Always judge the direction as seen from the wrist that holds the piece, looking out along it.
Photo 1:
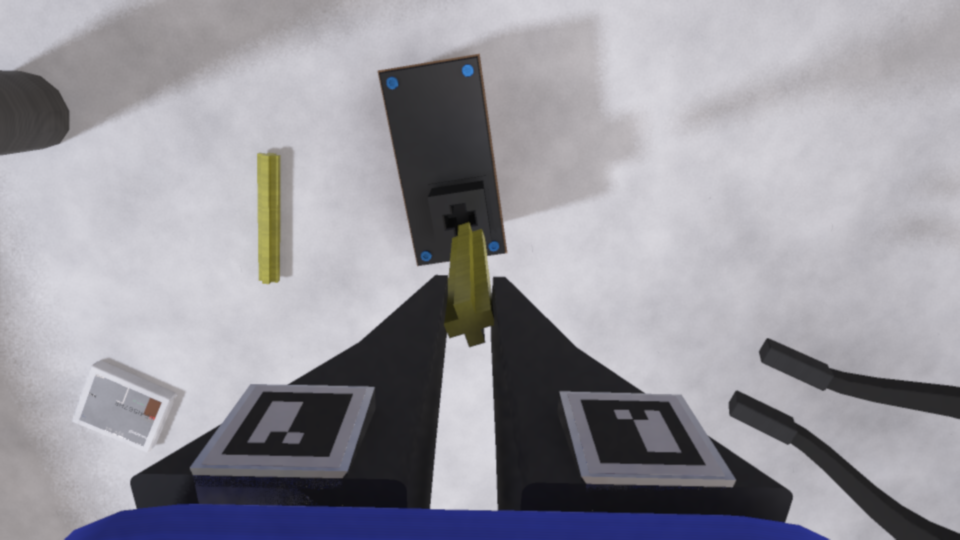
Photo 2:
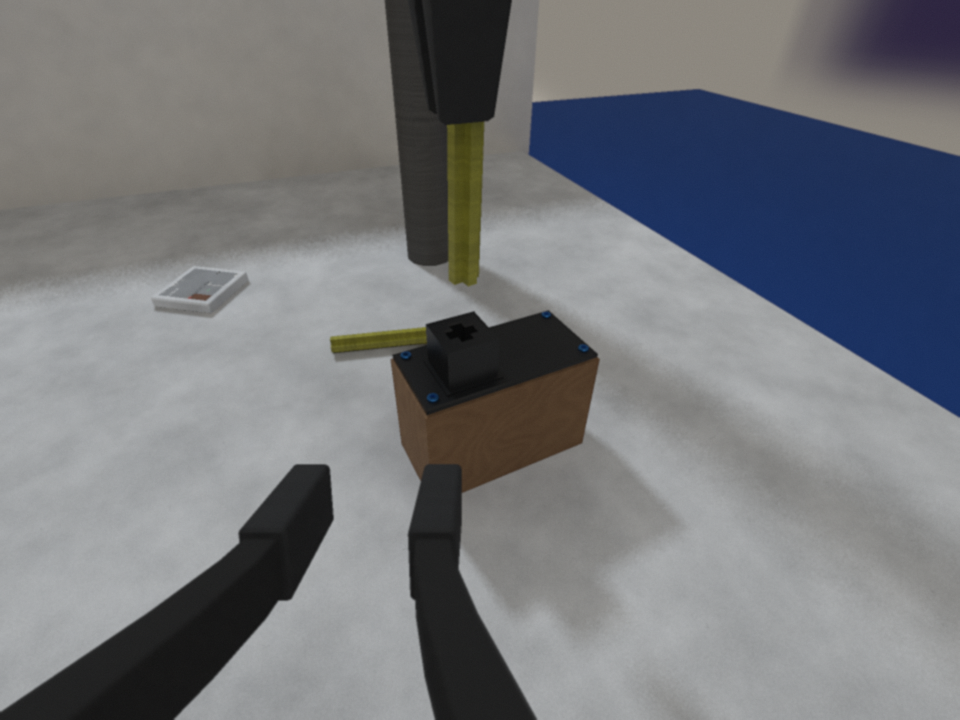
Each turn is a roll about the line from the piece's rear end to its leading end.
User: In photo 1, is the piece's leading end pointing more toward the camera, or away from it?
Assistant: away

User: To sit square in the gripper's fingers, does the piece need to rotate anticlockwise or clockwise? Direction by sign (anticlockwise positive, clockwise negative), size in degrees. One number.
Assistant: -19.3
